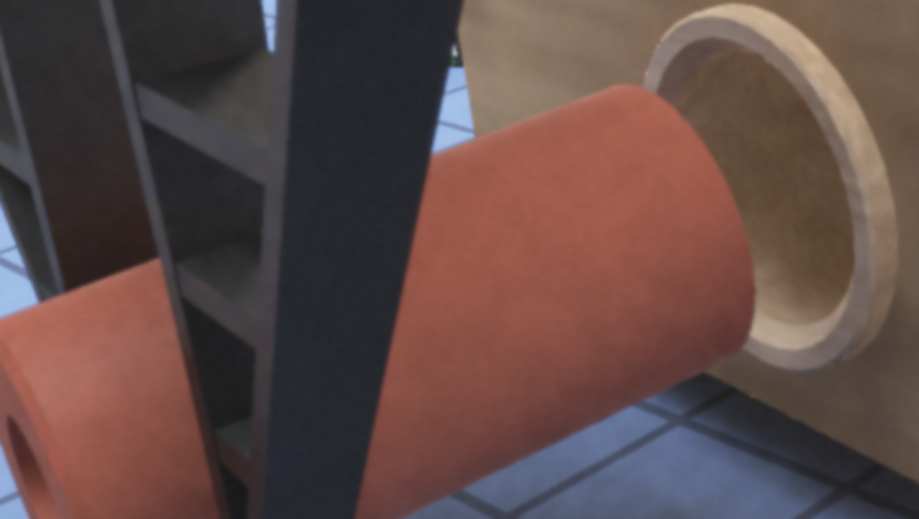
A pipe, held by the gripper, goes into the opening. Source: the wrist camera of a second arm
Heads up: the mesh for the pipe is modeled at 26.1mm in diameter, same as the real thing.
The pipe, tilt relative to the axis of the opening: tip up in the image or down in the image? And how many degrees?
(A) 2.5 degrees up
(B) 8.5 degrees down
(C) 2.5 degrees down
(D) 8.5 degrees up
A
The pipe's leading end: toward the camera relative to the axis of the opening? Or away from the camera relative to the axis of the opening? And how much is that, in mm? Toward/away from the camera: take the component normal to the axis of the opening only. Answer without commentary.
0 mm
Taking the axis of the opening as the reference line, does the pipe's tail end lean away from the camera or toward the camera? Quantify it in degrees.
Away, 3.7 degrees
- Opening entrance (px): (746, 194)
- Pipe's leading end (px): (666, 223)
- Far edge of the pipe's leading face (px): (608, 245)
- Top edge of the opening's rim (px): (695, 60)
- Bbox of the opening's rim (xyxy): [661, 55, 841, 331]
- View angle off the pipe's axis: 63.2 degrees
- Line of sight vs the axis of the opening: 56.8 degrees
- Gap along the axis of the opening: 9 mm
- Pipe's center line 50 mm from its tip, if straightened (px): (111, 432)
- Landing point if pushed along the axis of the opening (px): (745, 194)
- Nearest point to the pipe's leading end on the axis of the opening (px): (667, 224)
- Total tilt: 4.5 degrees
